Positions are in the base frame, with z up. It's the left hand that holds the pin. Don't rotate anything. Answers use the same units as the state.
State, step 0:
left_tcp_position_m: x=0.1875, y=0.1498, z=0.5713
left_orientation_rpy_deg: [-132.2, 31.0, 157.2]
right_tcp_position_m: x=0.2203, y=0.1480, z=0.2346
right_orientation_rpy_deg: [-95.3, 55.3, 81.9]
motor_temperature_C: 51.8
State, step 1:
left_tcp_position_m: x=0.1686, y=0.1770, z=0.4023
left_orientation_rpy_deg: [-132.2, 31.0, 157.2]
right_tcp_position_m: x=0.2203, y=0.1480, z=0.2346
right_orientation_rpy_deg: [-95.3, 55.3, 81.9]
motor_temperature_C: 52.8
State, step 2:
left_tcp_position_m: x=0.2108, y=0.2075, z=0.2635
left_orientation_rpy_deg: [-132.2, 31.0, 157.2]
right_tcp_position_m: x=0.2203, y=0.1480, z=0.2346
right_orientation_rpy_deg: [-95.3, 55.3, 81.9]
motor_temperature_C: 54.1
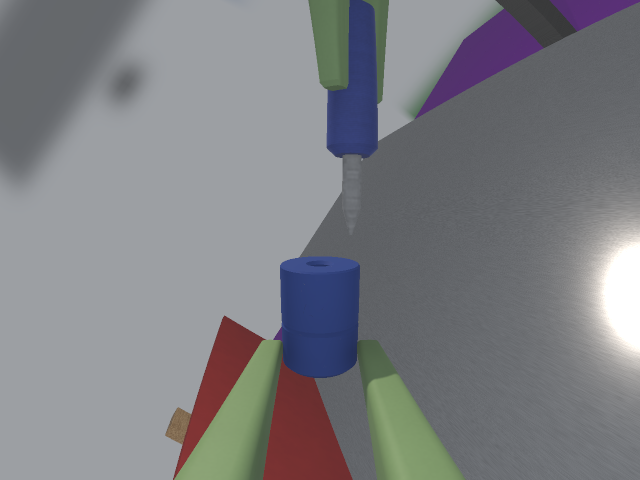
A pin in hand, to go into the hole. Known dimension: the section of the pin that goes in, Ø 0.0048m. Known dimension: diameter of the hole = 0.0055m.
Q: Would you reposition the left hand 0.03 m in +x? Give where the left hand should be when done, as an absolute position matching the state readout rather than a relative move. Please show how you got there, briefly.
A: Now at x=0.2108, y=0.2075, z=0.2635
Move by x=0.0300, y=0.0000, z=0.0000
x: 0.2108 + 0.0300 = 0.2408
y: 0.2075 + 0.0000 = 0.2075
z: 0.2635 + 0.0000 = 0.2635
Answer: x=0.2408, y=0.2075, z=0.2635

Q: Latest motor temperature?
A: 54.1 C
